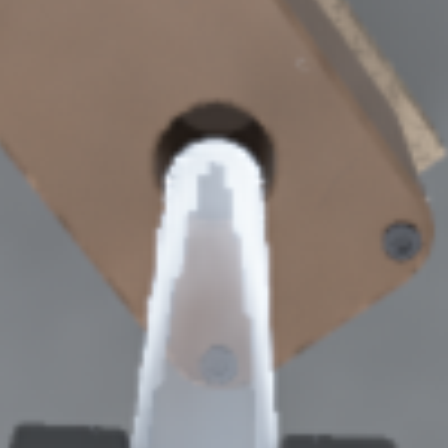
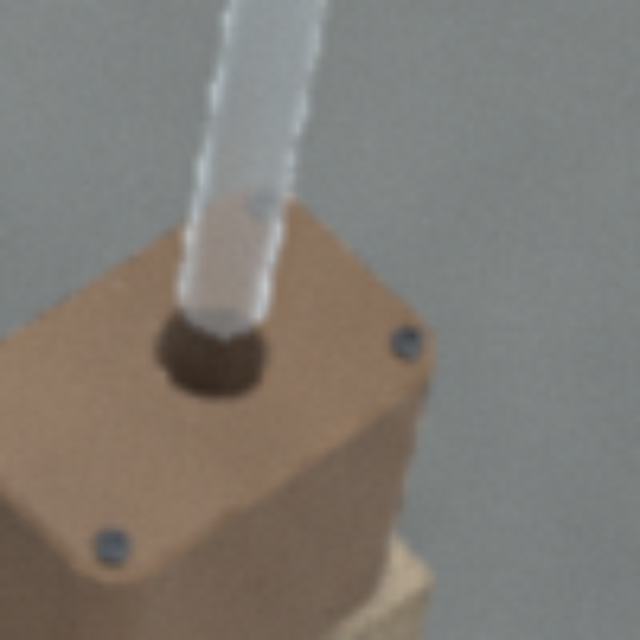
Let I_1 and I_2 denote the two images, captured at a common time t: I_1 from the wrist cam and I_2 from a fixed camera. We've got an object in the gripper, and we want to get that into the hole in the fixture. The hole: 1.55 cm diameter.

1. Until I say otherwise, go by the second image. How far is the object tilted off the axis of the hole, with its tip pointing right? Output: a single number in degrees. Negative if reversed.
0

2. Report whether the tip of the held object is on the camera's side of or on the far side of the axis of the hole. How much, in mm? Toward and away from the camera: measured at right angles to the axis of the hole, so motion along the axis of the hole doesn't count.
0.0 mm

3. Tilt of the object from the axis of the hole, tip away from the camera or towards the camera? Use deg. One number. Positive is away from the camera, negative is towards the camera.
0
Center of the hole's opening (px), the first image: (214, 164)
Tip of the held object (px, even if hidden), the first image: (214, 185)
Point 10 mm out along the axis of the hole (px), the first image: (214, 184)
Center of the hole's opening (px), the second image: (212, 350)
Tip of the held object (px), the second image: (221, 302)
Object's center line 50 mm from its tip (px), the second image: (267, 58)
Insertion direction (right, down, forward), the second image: [-0.10, 0.78, 0.62]
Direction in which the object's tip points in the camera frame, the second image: [-0.10, 0.78, 0.62]
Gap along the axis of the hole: 10.5 mm
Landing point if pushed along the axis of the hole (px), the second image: (212, 350)
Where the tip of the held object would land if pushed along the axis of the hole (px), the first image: (214, 164)
